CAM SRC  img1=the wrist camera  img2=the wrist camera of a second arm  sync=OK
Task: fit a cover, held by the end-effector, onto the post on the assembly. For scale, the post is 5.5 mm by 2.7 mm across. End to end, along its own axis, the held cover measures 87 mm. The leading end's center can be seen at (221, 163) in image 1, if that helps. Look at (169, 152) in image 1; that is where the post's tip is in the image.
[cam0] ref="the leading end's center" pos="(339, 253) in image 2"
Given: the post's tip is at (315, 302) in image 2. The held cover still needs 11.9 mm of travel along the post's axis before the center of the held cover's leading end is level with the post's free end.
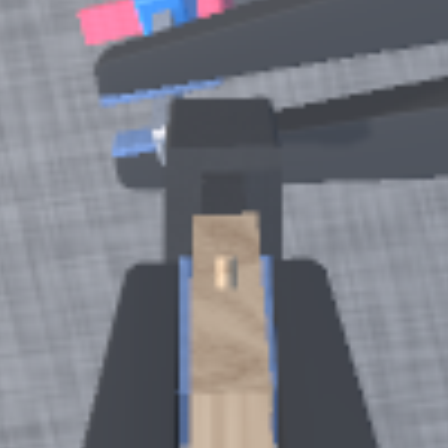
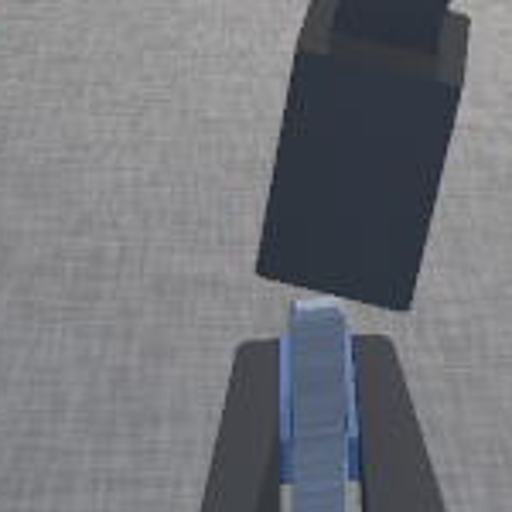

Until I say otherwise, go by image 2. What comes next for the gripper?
Tilt the cover's tail end 10° left, pivoting on its leading end. Roll it 18° counterclockwise, as seen from its tail end. Shift the cover 2 mm left and 6 mm to the far side. Then slide it straight on.
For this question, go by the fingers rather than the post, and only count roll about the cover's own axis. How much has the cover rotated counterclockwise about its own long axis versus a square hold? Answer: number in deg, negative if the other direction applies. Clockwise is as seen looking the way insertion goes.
0
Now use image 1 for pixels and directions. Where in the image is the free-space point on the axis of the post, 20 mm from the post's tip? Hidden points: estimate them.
(170, 225)
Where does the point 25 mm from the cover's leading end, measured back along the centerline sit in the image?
(223, 223)
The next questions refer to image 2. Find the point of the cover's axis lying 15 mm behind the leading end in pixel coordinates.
(367, 122)
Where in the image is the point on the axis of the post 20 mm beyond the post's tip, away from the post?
(313, 140)
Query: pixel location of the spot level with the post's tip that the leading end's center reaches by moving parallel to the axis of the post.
(340, 351)
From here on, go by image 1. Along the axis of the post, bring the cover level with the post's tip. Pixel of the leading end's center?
(217, 123)
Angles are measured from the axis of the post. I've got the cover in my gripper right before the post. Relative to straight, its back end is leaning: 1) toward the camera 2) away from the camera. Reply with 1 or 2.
1
